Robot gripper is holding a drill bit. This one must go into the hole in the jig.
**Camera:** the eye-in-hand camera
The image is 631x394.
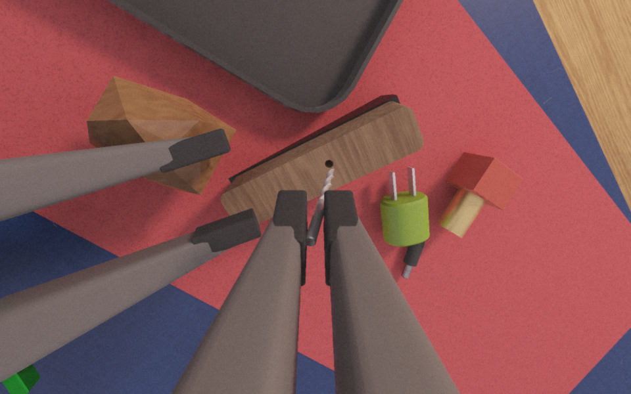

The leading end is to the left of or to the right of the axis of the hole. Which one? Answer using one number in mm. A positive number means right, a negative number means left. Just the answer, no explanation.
0.7
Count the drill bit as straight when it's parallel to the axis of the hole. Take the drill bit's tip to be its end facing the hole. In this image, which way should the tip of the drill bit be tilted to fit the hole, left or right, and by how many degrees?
Left, 10 degrees
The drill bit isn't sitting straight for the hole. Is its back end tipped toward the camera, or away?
Away
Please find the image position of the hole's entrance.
[328, 164]
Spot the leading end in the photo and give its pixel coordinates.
[331, 171]
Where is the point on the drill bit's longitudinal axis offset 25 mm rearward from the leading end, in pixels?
[324, 196]
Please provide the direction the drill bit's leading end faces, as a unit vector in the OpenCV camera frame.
[0.16, -0.44, 0.88]
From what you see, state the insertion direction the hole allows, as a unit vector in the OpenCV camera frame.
[0.00, -0.37, 0.93]
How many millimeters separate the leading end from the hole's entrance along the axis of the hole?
11.7 mm
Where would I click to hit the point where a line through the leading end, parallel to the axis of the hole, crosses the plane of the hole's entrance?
[330, 164]
